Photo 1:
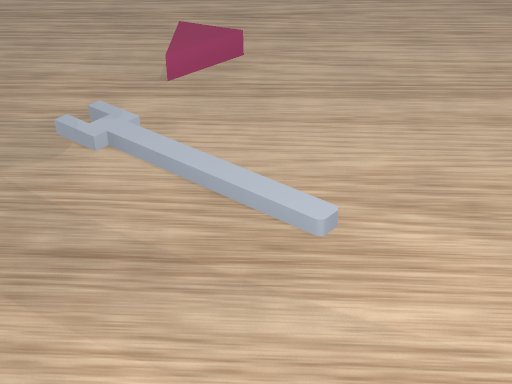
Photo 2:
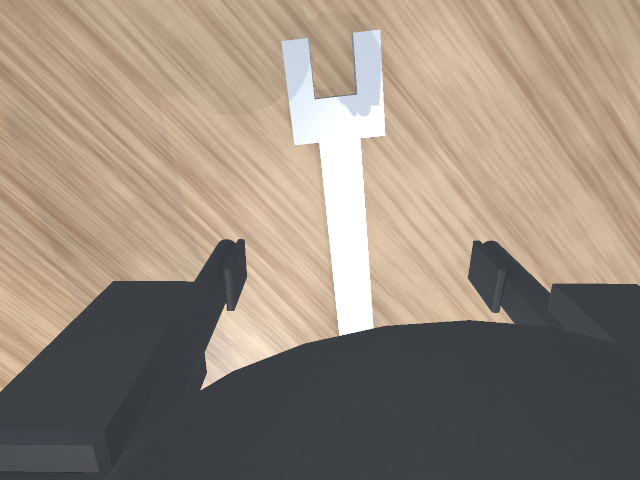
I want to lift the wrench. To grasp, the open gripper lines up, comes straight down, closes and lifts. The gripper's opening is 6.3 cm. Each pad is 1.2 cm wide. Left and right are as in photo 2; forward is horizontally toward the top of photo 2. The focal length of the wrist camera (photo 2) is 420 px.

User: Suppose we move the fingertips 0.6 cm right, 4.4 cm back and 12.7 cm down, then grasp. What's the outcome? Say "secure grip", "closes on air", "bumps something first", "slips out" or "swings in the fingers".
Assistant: secure grip
